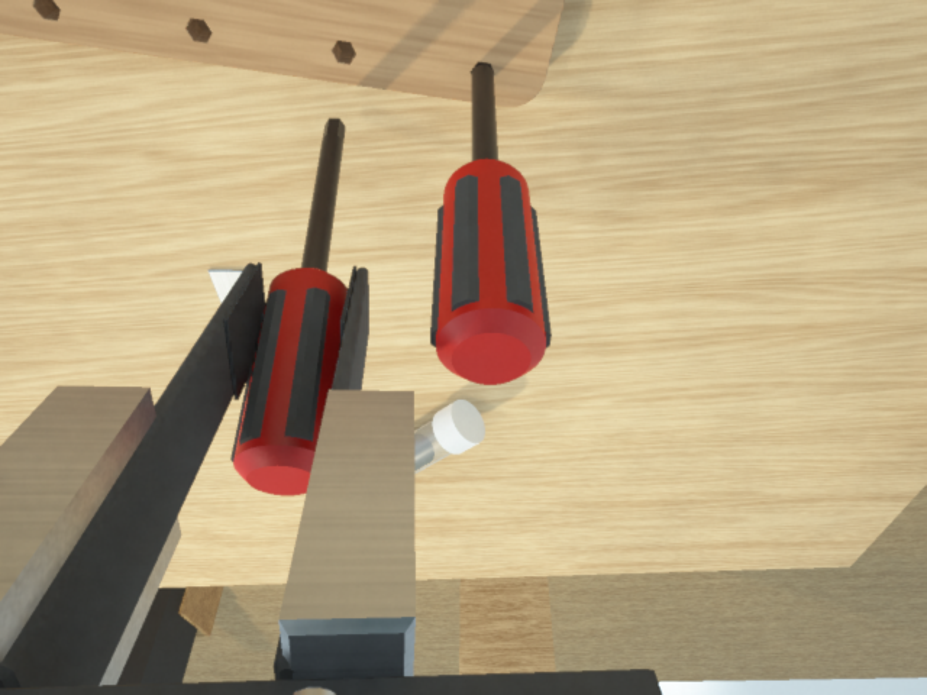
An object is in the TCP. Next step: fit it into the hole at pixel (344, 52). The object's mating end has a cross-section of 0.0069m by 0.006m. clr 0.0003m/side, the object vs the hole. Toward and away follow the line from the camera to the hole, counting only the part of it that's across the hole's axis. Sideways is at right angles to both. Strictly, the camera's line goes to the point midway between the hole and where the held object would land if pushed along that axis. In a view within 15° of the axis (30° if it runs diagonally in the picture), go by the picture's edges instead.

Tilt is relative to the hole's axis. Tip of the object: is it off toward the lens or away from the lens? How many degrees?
Toward the lens, 3.6°
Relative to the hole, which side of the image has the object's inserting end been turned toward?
Left
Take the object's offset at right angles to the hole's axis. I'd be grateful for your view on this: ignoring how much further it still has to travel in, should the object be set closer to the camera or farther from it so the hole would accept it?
closer
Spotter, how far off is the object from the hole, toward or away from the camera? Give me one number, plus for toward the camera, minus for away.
-23.3 mm
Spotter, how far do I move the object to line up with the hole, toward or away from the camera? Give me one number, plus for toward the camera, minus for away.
+23.3 mm
